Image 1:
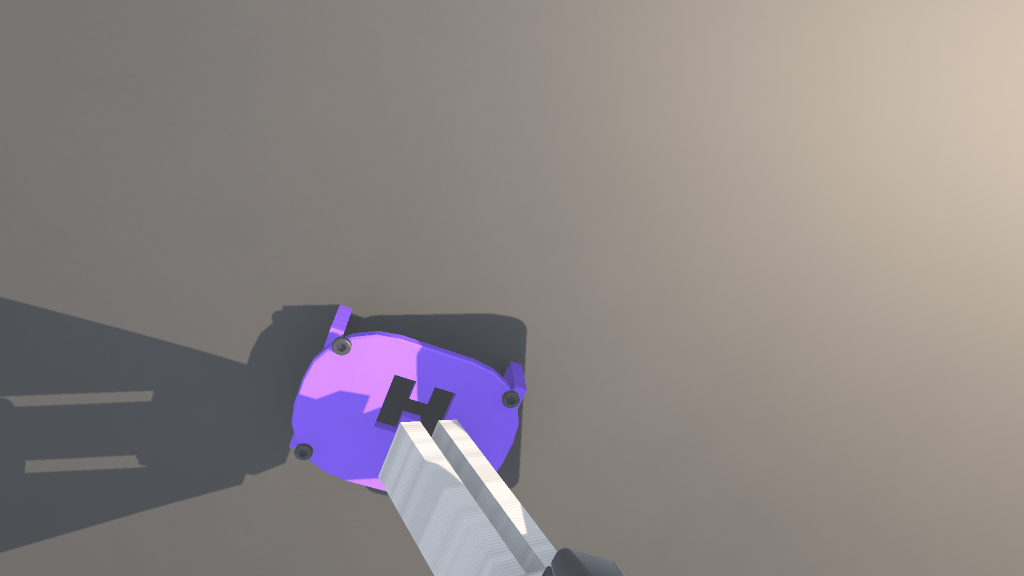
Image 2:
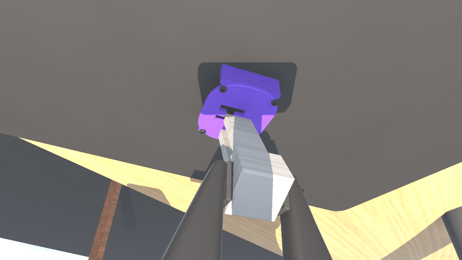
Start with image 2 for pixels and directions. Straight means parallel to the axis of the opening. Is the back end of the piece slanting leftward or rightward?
It slants rightward.
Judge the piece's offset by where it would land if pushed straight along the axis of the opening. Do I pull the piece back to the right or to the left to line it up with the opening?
left
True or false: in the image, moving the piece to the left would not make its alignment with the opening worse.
True
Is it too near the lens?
Yes
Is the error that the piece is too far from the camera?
No
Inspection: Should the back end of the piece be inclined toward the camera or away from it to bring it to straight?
The back end should be inclined 28.7° away from the camera.
